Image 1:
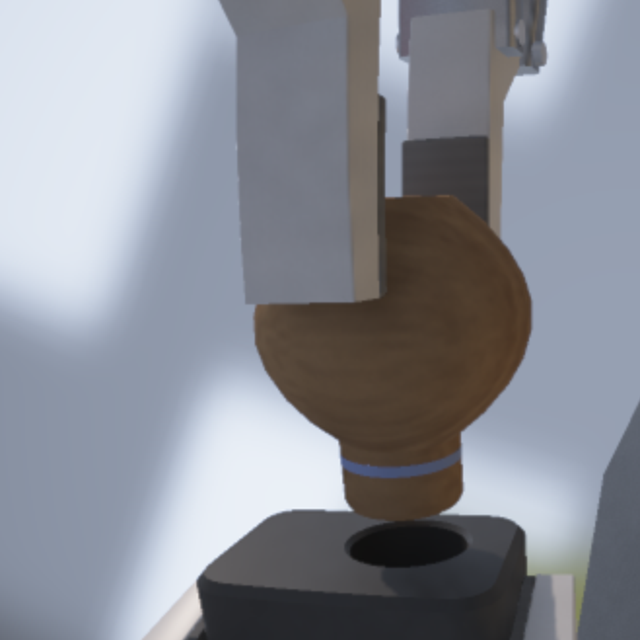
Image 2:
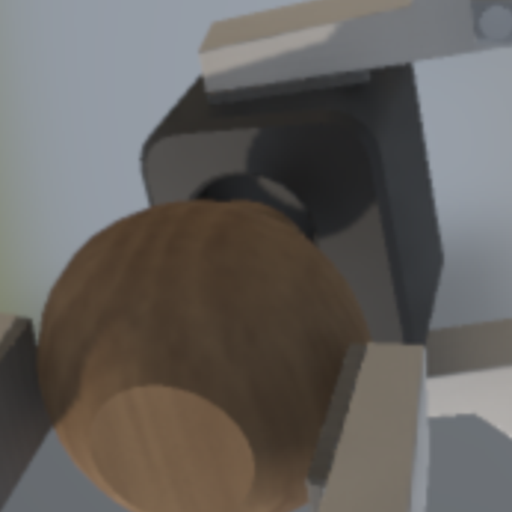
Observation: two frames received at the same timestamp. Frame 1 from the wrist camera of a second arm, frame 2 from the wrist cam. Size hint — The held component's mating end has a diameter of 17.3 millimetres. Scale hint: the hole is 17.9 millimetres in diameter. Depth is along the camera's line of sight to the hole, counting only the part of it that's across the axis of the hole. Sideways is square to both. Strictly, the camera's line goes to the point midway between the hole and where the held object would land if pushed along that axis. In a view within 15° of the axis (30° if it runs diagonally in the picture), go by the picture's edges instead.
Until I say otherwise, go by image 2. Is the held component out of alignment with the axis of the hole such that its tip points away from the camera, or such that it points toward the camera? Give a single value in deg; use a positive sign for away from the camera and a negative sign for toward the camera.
+3

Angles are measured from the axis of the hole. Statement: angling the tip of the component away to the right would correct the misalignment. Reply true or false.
true

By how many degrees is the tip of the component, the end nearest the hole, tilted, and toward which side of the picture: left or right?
3° to the left

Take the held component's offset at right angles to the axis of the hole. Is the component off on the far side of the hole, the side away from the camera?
No

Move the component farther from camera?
Yes

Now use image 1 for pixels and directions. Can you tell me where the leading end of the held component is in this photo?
(404, 497)

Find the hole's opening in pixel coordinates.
(408, 541)

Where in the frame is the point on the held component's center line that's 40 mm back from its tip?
(390, 211)

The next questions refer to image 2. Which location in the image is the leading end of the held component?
(248, 259)

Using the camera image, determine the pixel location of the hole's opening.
(248, 237)

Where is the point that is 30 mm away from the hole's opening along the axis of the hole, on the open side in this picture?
(183, 360)

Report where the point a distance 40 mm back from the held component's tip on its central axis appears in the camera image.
(175, 445)

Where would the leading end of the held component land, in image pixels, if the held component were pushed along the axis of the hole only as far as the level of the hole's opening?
(263, 231)

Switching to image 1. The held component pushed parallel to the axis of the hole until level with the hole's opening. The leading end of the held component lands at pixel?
(408, 547)

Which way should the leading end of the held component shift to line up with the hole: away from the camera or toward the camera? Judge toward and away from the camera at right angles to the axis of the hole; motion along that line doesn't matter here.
away

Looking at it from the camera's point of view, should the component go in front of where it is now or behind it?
behind

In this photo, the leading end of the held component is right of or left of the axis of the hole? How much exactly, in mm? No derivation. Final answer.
0.0 mm

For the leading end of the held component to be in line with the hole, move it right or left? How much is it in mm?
0.0 mm

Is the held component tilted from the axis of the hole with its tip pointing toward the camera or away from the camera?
away

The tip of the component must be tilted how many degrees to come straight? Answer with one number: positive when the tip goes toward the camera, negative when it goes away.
+4°
